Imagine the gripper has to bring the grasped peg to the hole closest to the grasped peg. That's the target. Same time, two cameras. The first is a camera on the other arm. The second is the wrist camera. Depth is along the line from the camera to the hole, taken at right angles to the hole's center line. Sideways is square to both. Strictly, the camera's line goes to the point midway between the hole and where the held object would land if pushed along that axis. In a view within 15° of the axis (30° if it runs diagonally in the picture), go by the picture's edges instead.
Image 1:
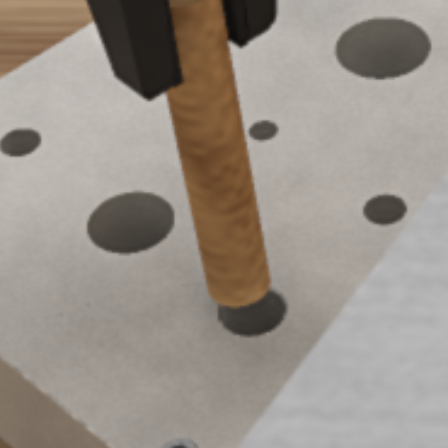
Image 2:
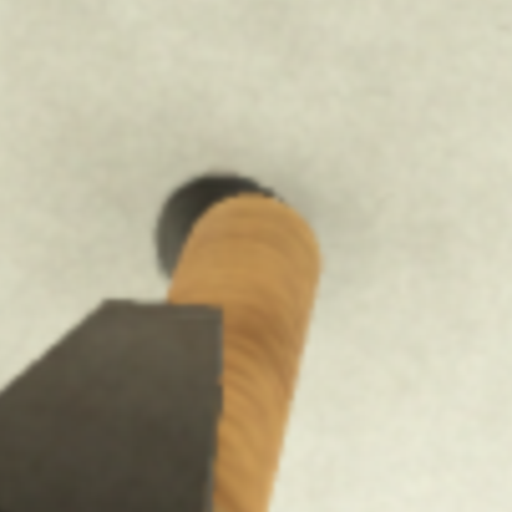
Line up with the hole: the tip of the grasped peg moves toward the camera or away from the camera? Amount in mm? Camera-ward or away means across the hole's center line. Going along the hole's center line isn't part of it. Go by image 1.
toward, 2.4 mm
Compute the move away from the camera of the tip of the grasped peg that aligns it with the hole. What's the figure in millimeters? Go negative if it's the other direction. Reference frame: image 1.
-2.4
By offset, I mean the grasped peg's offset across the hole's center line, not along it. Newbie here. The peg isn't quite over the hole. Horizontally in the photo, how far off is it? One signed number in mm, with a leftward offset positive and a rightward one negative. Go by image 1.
+1.5 mm
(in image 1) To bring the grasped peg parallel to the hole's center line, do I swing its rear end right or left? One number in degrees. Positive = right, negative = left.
1
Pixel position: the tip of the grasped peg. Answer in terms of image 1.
(239, 283)
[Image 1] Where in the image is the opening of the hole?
(252, 310)
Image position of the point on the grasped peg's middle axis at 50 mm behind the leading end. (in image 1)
(195, 59)
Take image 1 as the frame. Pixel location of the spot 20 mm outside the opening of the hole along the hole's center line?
(239, 229)
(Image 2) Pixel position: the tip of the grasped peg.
(253, 261)
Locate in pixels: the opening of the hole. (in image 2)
(223, 243)
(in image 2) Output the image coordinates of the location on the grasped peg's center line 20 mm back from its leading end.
(230, 338)
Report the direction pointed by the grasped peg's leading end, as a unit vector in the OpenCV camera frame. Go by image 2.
[-0.01, -0.38, 0.92]
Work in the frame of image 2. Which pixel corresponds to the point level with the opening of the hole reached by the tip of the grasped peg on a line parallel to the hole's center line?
(259, 245)
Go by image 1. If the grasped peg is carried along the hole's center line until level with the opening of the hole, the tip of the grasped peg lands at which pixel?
(242, 301)
